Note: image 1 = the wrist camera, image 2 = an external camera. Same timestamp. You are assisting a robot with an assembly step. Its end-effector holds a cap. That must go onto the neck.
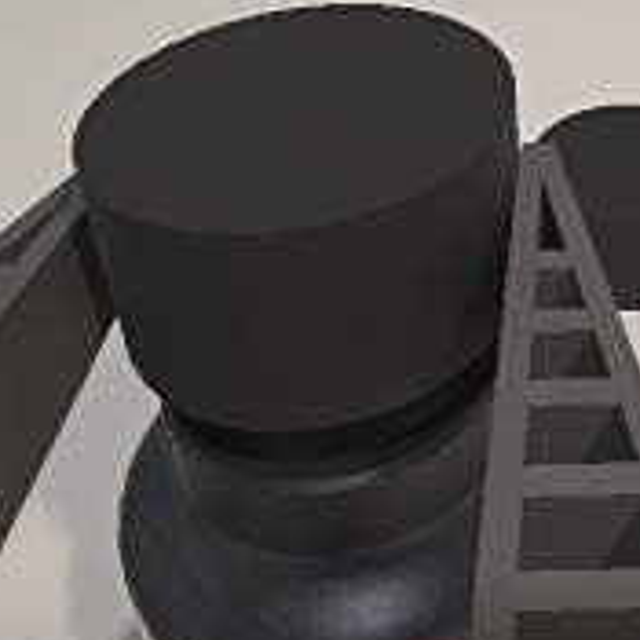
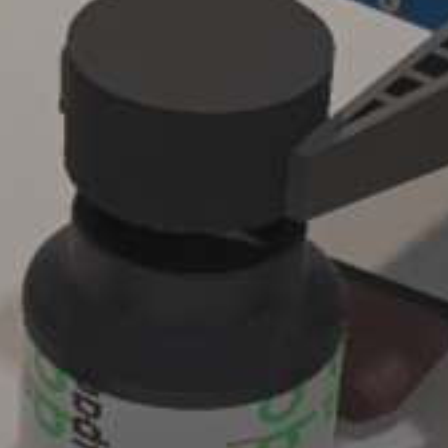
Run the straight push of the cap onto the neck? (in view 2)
Yes. It's lined up and straight, so push it straight on.

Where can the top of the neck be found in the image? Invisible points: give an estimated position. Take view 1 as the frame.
[342, 339]

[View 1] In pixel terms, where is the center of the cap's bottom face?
[332, 275]

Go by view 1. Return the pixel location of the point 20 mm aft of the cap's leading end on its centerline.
[306, 117]

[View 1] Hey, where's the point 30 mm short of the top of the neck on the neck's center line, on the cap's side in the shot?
[303, 109]

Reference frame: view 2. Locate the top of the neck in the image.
[190, 208]

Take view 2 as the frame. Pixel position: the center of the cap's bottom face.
[193, 160]

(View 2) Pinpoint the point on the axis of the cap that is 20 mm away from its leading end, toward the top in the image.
[199, 53]

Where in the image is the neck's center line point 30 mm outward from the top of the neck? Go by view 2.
[200, 50]

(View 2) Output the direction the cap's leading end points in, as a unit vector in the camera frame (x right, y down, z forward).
[0.00, 0.81, 0.58]

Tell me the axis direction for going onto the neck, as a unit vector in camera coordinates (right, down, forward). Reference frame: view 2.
[0.00, 0.81, 0.59]

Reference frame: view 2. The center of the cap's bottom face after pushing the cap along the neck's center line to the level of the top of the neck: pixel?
[189, 207]

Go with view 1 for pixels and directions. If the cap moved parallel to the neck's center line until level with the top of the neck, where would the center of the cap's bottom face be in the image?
[343, 339]
